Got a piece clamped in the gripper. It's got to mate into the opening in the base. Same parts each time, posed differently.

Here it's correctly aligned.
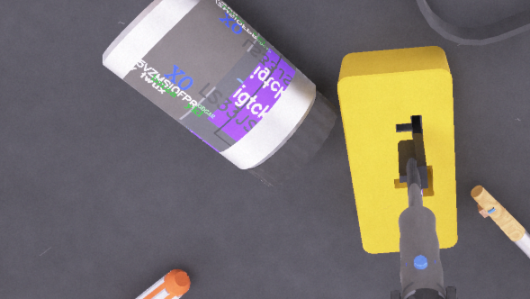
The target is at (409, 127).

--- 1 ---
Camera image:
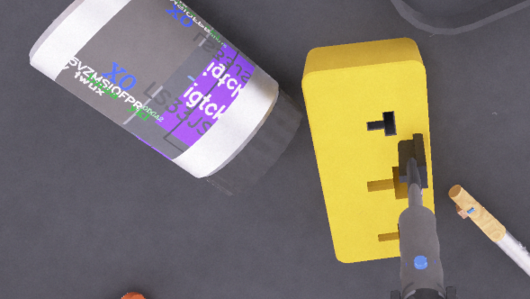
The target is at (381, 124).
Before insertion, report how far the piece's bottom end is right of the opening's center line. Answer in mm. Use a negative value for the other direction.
10.4

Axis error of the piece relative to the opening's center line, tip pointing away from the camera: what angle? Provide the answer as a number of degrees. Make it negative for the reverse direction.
0

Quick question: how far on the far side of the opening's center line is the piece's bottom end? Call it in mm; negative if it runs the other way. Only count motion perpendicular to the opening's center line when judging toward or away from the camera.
9.9

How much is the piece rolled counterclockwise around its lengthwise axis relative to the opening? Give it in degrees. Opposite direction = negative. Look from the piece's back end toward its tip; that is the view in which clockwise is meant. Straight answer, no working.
0

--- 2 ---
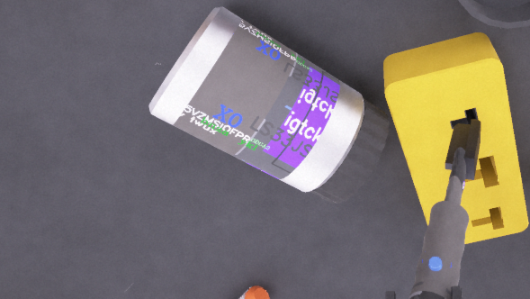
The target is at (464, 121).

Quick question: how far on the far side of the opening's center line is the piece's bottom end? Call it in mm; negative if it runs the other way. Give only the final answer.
-3.9

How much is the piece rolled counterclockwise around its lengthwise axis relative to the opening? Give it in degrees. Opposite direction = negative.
-10

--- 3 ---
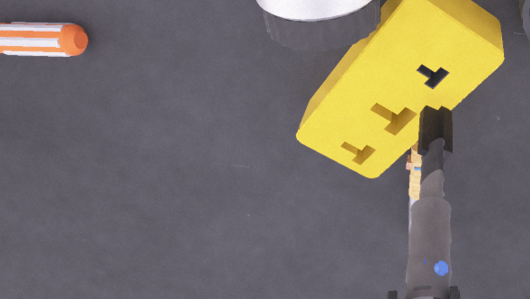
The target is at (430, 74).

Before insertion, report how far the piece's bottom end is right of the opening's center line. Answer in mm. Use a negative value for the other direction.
2.6

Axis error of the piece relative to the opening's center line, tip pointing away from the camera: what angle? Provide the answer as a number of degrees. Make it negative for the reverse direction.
-1

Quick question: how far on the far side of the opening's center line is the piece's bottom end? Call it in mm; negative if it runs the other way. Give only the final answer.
4.1

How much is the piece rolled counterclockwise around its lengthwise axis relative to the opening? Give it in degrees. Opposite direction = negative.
8

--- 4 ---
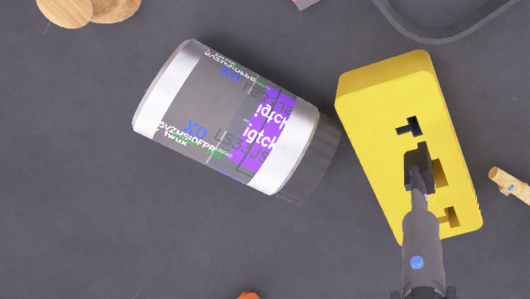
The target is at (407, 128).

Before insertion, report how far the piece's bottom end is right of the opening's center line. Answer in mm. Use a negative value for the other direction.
2.9

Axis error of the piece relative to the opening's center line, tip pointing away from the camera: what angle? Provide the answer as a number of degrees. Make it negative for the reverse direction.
4

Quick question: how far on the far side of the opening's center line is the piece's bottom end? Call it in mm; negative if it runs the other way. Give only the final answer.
-5.4

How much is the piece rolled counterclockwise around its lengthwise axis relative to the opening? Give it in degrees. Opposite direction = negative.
-2

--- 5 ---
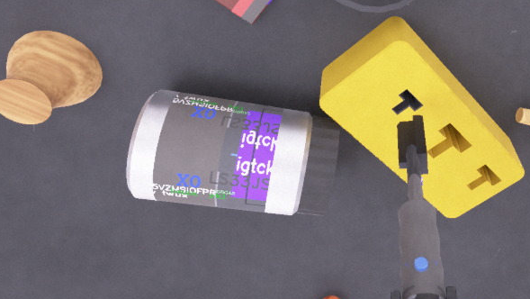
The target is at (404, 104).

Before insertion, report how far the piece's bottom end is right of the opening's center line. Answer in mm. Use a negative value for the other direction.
0.8

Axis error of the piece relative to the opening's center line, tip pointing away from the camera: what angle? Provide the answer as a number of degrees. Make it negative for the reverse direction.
-3

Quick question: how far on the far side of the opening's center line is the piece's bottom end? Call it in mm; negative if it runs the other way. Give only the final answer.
-2.2

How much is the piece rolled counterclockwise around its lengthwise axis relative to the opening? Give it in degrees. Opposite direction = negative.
-34

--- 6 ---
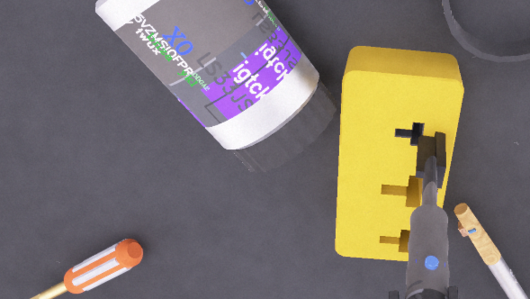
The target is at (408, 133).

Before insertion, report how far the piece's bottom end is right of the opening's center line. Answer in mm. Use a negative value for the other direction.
8.7

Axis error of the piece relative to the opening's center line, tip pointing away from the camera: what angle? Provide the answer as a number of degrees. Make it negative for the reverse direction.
-1

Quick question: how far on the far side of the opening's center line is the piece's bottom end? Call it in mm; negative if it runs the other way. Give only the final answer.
2.1

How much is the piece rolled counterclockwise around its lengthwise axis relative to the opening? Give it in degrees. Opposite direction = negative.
-2

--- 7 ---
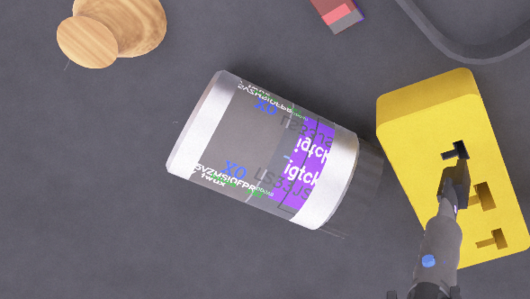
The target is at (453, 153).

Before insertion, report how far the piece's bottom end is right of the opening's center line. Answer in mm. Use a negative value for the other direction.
-0.3

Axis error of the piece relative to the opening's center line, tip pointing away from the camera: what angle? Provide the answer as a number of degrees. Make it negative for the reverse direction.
14

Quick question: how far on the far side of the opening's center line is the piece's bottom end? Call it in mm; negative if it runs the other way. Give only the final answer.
-2.1

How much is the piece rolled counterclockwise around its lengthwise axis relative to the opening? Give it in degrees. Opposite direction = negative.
-6
